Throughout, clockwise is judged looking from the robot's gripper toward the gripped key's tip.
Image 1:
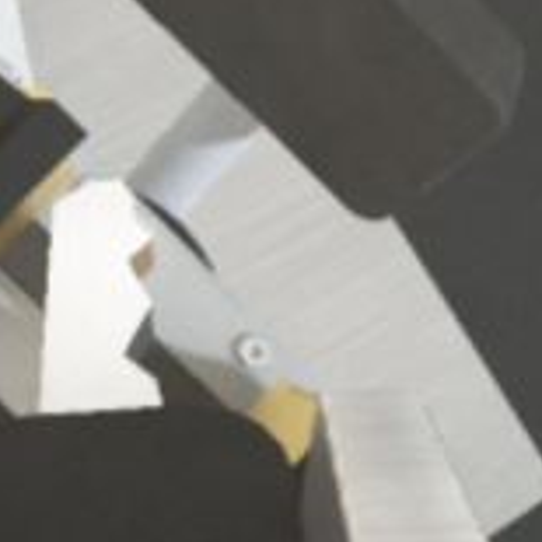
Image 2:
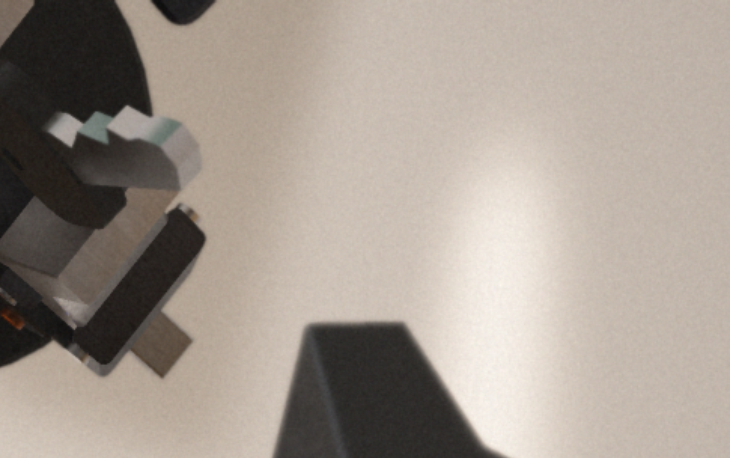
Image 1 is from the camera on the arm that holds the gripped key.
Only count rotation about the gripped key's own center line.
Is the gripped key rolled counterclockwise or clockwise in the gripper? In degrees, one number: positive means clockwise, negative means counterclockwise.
-6
